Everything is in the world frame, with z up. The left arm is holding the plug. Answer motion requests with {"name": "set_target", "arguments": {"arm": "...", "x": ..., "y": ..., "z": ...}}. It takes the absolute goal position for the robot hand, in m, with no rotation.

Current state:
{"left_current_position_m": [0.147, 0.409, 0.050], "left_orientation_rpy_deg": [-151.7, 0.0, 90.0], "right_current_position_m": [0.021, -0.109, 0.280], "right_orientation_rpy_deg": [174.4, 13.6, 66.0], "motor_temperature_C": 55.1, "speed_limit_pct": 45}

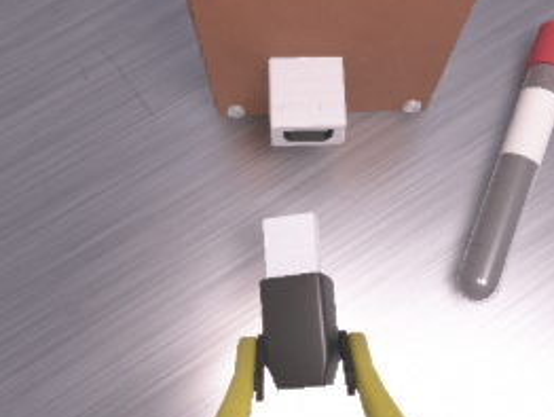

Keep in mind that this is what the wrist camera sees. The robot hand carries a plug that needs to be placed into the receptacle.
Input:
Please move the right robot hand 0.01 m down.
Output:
{"name": "set_target", "arguments": {"arm": "right", "x": 0.021, "y": -0.109, "z": 0.270}}
